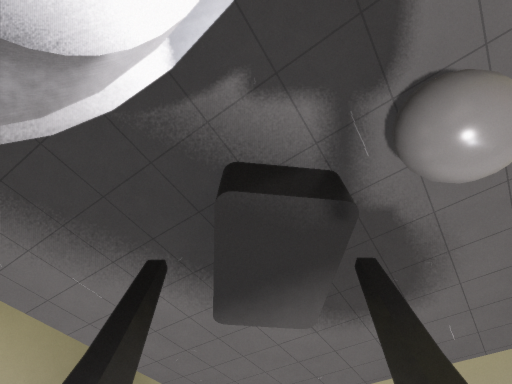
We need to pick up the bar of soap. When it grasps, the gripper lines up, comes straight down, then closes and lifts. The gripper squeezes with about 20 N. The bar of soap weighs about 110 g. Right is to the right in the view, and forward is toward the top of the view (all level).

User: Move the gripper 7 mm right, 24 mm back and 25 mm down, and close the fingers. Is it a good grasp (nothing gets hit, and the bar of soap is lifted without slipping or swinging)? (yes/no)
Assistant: yes

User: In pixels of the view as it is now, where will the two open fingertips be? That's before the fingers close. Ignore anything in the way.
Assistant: [203, 259] and [343, 257]

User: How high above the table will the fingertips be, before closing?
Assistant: 15 mm
